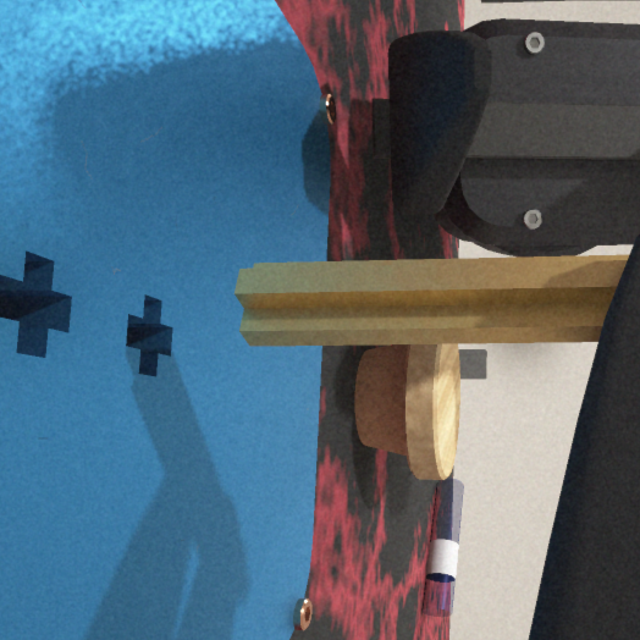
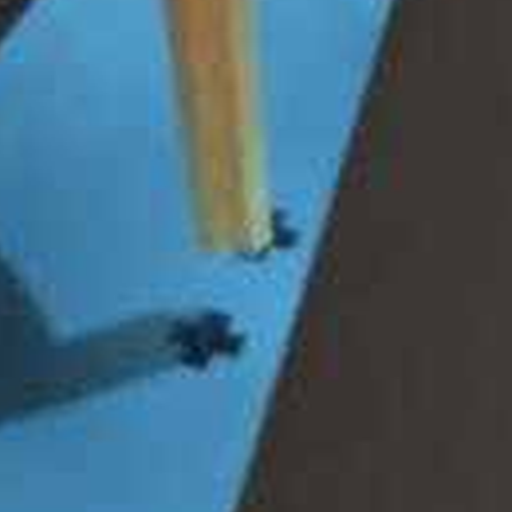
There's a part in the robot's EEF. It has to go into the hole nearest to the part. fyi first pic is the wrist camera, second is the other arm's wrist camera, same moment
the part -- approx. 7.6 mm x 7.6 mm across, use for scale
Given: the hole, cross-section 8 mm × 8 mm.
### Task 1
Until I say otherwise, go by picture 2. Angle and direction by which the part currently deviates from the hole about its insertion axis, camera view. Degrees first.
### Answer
22° clockwise

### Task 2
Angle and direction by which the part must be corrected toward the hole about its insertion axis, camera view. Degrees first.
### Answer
22° counterclockwise

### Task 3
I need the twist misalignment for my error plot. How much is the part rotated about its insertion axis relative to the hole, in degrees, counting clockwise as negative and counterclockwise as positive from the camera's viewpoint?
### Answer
-22°

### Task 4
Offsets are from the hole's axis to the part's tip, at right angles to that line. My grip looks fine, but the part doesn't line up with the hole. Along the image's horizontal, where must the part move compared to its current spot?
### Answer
To the left of it.

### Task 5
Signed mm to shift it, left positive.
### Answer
4 mm

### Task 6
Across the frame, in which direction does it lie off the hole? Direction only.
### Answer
right

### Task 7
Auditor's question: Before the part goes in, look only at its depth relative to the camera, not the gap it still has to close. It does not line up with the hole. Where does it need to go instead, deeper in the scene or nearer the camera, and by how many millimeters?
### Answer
Nearer the camera, 2 mm

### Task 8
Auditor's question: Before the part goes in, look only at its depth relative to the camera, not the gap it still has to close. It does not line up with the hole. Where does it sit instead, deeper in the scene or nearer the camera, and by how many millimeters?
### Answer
Deeper in the scene, 2 mm

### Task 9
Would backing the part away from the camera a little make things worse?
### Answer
Yes

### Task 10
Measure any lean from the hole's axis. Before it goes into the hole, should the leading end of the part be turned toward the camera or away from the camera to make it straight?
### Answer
toward

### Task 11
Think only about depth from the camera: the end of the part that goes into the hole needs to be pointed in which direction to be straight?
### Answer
Toward the camera
